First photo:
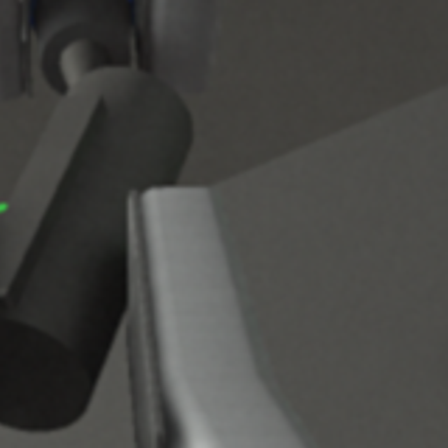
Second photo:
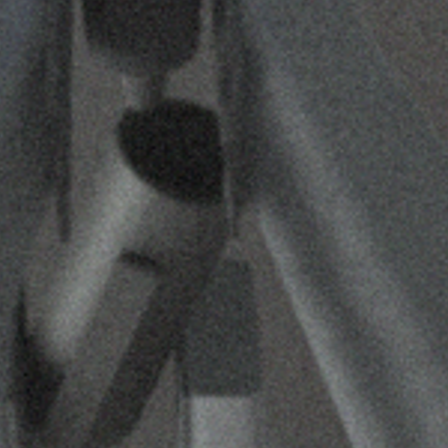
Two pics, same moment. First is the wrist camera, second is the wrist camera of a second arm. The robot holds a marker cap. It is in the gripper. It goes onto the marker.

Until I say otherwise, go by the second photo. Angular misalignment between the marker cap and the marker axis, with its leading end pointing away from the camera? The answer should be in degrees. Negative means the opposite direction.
-2

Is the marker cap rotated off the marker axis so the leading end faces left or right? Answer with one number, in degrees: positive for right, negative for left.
19

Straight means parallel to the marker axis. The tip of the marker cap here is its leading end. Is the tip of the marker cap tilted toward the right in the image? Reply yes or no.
yes
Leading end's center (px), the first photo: [128, 122]
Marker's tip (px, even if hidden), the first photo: [88, 95]
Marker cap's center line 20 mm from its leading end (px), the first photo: [79, 230]
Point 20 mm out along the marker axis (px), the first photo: [96, 195]
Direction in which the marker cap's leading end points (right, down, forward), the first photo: [0.33, -0.68, 0.65]
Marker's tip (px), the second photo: [144, 99]
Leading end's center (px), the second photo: [188, 149]
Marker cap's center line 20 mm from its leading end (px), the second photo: [132, 272]
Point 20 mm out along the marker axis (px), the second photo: [149, 238]
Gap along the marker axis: 0.66 cm
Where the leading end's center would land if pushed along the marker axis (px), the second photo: [187, 100]
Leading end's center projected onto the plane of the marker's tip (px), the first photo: [124, 91]

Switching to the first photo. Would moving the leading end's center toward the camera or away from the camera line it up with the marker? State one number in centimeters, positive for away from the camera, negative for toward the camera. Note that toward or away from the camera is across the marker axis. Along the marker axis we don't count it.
0.01

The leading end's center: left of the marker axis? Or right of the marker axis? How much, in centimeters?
0.44 cm right

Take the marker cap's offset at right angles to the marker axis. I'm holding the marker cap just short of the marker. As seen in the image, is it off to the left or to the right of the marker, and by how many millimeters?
To the right, 4.4 mm
